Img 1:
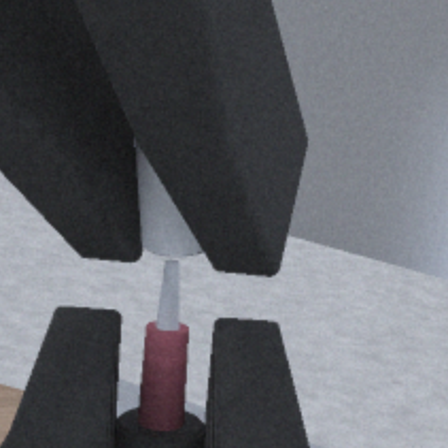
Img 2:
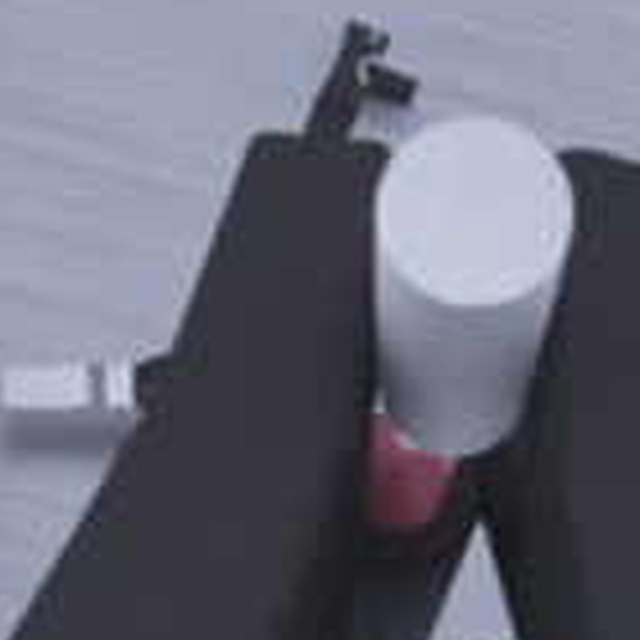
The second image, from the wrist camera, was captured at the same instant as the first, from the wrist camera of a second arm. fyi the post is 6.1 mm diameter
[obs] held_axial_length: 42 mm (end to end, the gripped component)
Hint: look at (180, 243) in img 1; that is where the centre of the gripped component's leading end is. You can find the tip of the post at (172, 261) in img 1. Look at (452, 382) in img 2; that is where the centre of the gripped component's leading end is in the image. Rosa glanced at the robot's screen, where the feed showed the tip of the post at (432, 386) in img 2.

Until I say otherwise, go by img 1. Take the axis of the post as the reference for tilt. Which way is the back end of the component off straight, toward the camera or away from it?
Toward the camera, by 7°.
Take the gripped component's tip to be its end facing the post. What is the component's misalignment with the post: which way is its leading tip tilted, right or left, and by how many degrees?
Right, 7 degrees
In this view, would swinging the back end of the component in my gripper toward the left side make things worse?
Yes
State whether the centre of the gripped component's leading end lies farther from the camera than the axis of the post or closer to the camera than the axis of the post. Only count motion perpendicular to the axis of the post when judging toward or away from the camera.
Closer
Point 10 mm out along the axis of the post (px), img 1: (178, 182)
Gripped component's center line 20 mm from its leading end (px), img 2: (461, 311)
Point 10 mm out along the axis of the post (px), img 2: (449, 331)
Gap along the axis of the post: 2.6 mm
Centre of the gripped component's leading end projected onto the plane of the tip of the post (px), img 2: (448, 396)
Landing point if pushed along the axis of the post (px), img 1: (178, 263)
